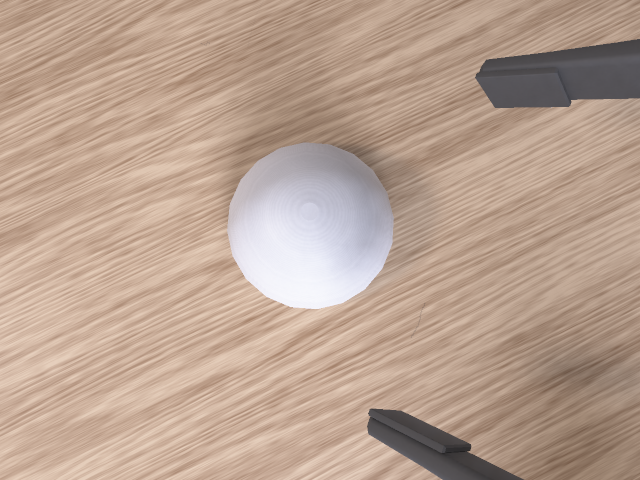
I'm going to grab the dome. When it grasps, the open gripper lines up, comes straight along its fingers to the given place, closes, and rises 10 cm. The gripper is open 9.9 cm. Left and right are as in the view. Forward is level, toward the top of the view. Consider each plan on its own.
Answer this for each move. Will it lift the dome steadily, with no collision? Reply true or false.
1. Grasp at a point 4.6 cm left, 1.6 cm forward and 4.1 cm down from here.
true
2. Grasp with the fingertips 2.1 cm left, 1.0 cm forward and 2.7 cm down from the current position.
false
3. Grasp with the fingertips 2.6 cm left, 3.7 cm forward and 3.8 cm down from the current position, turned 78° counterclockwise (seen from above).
false
